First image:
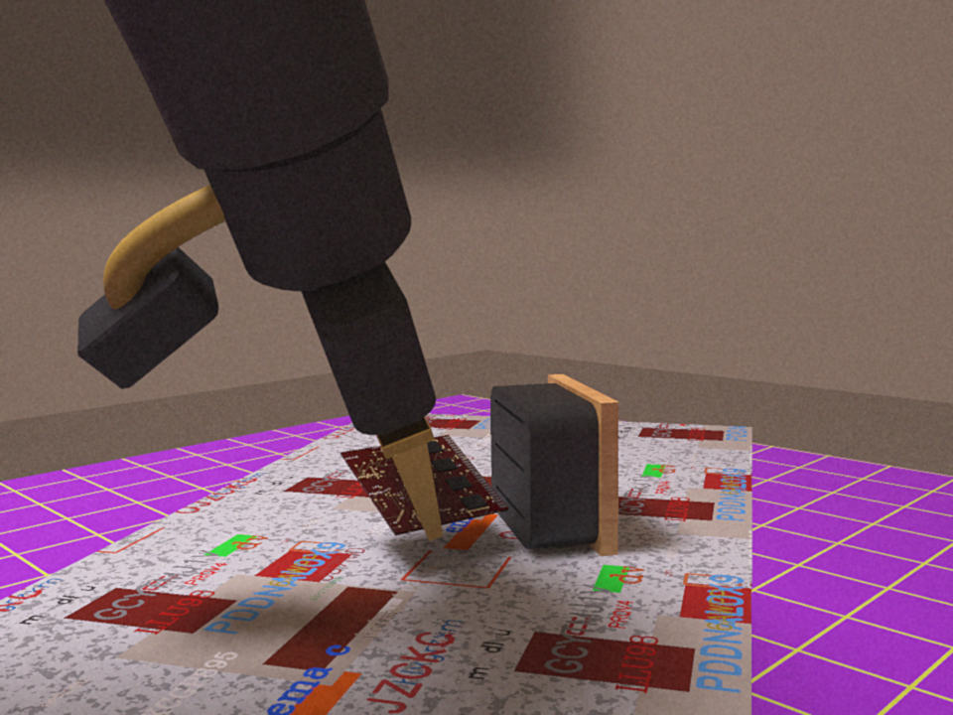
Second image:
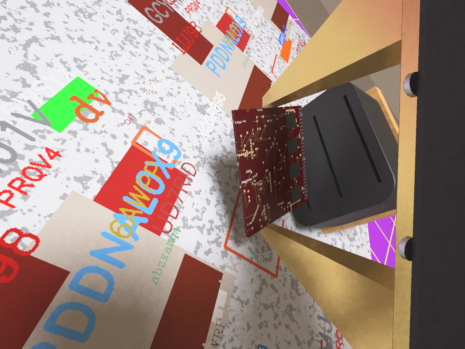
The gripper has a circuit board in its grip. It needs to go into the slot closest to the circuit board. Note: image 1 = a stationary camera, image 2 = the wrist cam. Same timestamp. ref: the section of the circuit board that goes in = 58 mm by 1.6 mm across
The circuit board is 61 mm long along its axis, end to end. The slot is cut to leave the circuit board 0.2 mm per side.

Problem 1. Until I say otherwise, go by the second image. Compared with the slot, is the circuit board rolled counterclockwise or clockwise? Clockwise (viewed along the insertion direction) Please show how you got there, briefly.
Across its leading end, its midline runs from (300, 107) to (306, 198)
Matched to the slot, that would run from (282, 114) to (326, 196)
So it's rolled about 27° clockwise
So: clockwise
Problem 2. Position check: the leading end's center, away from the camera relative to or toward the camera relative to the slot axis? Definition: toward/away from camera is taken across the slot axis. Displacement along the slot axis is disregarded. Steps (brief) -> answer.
The second image: leading end at (303, 154), slot at (326, 153)
The first image: leading end at (477, 471), slot at (509, 456)
Let g be the gap along the axis, d the offset away from the second image's camera, and s the offset downward in the second image
s ≈ 4.3 mm
In the second image it looks 12.3 mm out along the axis: 0.56 g + 0.83 d - 0.02 s = 12.3
In the first image it looks 16.0 mm out along the axis: 0.97 g + 0.19 d - 0.13 s = 16.0
Solving: g = 16.3 mm, d = 3.9 mm
So: away
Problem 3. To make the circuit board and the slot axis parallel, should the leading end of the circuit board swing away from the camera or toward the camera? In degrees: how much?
toward, 15°
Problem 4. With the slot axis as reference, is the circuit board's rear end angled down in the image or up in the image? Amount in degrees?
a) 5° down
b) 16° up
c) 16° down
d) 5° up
c
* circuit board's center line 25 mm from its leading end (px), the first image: (433, 479)
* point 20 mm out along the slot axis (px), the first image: (469, 459)
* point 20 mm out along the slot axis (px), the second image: (307, 147)
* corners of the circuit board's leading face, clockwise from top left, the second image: (299, 107), (301, 106), (307, 198), (305, 198)
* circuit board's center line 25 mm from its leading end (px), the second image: (282, 162)
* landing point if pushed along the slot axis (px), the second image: (319, 158)
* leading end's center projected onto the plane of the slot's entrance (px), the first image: (509, 468)
